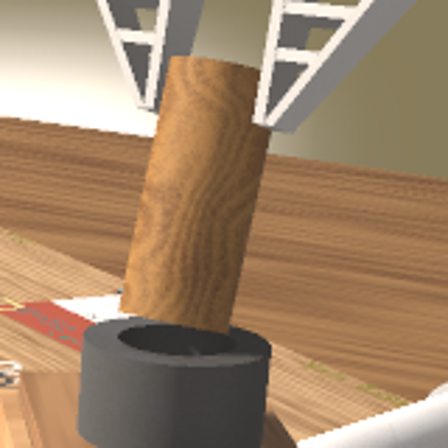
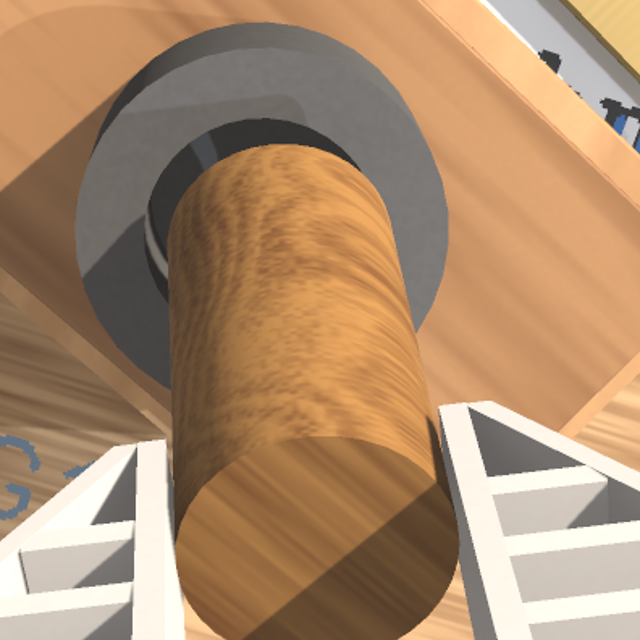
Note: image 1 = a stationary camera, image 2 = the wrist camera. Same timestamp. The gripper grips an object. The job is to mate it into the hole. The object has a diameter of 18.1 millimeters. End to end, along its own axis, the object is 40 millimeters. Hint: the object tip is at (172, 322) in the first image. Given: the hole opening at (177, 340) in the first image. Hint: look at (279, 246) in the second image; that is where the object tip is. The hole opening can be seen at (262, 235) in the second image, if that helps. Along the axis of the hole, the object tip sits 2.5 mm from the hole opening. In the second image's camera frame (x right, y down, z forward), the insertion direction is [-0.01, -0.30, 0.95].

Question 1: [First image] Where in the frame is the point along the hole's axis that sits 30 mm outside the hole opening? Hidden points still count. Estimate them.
(193, 151)

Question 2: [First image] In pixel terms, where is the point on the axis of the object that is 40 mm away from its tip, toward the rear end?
(225, 72)

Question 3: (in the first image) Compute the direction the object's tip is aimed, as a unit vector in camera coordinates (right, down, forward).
[-0.20, 0.97, 0.15]

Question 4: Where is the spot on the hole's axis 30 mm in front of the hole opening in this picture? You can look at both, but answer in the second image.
(267, 338)

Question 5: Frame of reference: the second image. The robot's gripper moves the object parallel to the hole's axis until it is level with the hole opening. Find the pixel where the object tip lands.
(279, 238)

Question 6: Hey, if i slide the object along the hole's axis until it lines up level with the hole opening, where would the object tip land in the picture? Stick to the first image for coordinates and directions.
(171, 338)

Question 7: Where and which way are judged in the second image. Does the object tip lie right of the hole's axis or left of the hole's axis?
right

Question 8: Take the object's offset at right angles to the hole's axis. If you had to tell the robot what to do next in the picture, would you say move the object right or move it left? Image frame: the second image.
I'd say move it left.

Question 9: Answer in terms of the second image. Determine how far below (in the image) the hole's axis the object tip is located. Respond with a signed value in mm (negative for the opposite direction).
0

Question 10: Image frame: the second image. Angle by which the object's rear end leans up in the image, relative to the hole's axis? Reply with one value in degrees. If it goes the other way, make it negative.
-15

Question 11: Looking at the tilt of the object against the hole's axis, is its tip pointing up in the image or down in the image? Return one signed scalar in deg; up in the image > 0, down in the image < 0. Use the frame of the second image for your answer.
15
